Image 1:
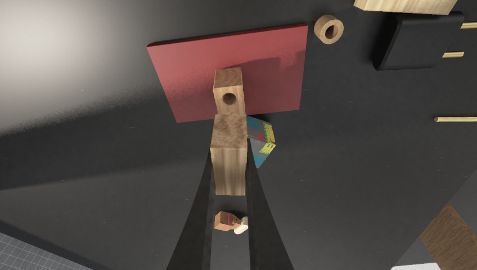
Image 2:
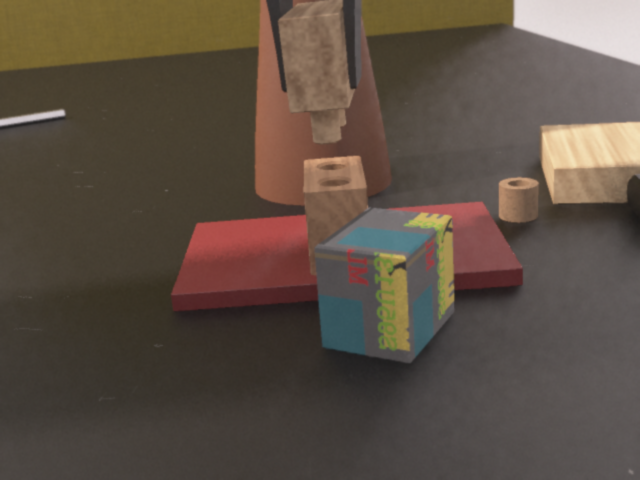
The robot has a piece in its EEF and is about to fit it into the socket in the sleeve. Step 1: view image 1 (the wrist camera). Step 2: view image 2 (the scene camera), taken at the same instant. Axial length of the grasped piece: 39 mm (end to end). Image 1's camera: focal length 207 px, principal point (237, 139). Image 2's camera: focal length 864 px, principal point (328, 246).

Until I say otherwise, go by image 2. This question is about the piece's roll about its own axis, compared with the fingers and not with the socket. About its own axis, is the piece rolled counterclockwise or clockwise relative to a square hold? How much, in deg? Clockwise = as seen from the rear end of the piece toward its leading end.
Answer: Counterclockwise, 1 deg

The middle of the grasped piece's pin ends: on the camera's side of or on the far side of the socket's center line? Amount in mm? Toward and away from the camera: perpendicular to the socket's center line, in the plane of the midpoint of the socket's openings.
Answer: Camera's side, 4 mm

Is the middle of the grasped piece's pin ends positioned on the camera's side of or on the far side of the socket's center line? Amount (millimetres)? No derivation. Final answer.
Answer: Camera's side, 4 mm

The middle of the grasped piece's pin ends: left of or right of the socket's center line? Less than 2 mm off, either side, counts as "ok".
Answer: ok

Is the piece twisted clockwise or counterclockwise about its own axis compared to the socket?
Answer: Clockwise

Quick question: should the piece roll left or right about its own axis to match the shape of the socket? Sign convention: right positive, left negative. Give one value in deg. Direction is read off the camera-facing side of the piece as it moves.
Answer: 7
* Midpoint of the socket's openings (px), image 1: (231, 111)
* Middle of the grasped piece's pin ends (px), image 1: (232, 127)
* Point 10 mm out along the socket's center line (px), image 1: (231, 119)
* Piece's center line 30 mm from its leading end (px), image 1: (230, 162)
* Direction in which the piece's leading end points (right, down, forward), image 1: [0.01, -0.69, 0.73]
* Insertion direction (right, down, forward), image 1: [-0.02, -0.68, 0.73]
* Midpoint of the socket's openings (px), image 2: (333, 173)
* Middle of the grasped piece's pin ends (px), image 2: (330, 133)
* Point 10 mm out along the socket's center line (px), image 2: (331, 143)
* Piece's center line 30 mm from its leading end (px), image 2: (319, 37)
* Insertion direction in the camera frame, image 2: [0.07, 0.93, 0.36]
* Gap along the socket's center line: 14 mm
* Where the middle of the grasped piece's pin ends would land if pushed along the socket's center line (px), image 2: (333, 176)
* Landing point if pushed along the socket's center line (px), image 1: (232, 115)

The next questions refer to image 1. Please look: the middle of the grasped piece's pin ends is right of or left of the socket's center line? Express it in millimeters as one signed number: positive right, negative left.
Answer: 0

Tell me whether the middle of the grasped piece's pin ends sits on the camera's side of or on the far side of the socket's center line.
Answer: Far side

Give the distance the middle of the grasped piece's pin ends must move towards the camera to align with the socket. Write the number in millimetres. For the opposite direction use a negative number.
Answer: 4
